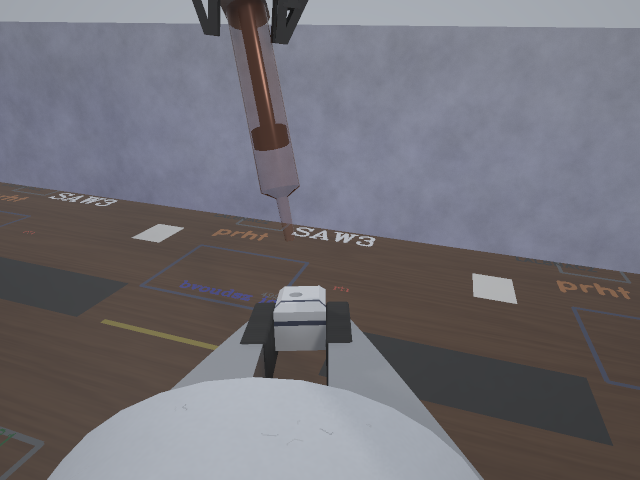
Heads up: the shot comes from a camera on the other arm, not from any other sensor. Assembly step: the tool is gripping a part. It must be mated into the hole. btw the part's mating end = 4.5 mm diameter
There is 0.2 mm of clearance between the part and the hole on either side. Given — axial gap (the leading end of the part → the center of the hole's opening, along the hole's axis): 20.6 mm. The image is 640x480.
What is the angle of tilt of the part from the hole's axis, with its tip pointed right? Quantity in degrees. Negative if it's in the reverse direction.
8
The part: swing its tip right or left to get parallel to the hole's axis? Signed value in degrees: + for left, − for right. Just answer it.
8
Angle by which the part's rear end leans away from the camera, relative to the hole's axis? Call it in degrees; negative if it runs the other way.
14
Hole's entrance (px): [295, 294]
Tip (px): [290, 240]
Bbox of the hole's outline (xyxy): [289, 292, 302, 297]
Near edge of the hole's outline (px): [295, 297]
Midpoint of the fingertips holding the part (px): [246, 39]
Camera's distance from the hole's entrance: 15.9 cm
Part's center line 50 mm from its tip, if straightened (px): [283, 95]
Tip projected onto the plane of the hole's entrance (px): [292, 294]
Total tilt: 16°
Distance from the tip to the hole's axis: 1.2 mm
